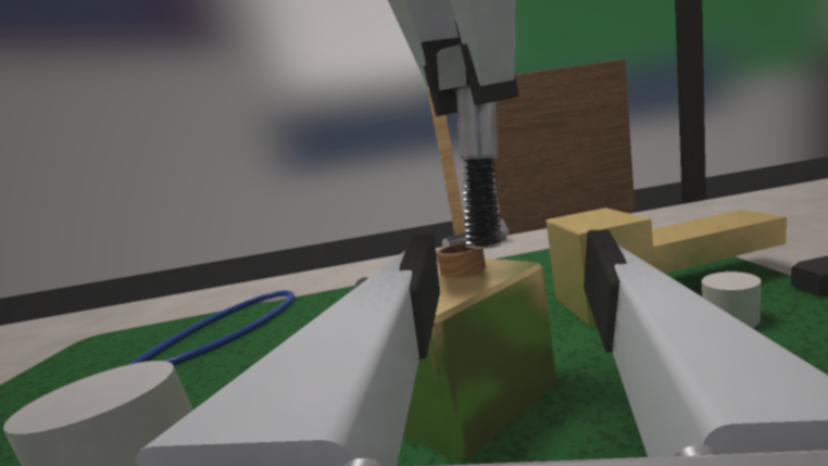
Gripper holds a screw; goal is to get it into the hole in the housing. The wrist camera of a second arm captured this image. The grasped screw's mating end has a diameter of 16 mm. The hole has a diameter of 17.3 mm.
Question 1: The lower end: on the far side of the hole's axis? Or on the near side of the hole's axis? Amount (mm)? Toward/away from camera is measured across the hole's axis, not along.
Near side, 12 mm
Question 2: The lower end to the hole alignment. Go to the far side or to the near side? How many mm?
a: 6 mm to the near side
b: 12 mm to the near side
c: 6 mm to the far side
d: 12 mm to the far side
d
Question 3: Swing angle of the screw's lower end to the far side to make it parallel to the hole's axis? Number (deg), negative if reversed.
+3
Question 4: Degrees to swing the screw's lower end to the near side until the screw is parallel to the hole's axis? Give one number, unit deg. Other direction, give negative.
-3
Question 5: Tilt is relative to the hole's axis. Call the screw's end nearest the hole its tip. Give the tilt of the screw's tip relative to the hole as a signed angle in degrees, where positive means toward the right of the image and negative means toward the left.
-7°
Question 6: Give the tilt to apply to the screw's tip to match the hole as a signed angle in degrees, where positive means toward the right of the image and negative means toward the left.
+7°
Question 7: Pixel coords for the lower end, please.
(484, 245)
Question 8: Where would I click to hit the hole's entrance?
(459, 248)
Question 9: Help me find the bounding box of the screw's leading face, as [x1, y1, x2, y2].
[466, 242, 501, 248]
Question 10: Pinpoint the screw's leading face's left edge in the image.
(466, 246)
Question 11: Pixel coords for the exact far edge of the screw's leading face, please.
(482, 242)
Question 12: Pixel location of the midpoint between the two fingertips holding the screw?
(475, 107)
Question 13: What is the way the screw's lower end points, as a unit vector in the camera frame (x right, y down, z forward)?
[0.04, 0.97, 0.24]
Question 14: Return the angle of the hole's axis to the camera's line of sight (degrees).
77 degrees
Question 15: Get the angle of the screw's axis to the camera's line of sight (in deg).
80 degrees
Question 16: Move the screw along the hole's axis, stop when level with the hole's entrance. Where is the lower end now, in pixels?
(484, 250)
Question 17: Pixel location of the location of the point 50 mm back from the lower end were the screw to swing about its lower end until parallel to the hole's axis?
(463, 122)
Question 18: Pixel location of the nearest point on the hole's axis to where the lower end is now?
(458, 243)
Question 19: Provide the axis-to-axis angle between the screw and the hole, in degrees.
7 degrees
